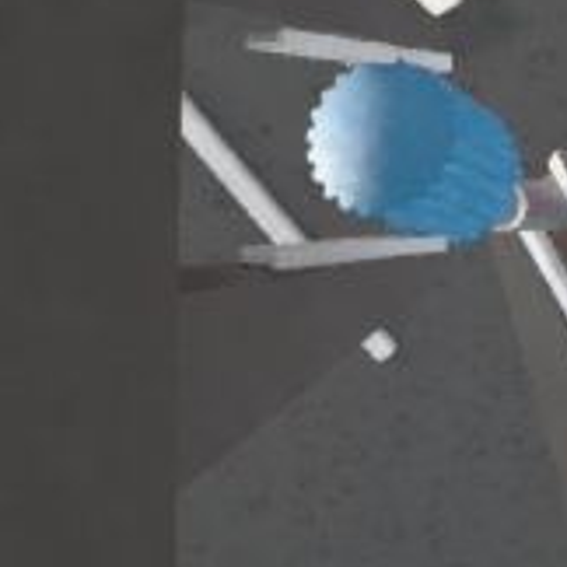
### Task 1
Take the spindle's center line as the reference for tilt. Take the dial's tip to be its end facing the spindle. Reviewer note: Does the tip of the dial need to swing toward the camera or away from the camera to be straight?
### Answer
The tip needs to swing 5° toward the camera.
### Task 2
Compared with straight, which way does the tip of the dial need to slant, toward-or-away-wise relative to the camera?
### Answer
Toward the camera
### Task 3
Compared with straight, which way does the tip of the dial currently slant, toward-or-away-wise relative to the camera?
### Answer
Away from the camera
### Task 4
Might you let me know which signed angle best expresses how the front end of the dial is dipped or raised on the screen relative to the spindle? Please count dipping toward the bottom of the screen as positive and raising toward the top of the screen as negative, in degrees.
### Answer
+8°
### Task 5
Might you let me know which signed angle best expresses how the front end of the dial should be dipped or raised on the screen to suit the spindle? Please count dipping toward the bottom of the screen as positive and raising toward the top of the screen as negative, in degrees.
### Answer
-8°
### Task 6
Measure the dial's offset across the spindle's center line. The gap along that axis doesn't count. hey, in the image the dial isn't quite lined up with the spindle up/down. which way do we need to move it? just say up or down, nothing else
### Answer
down
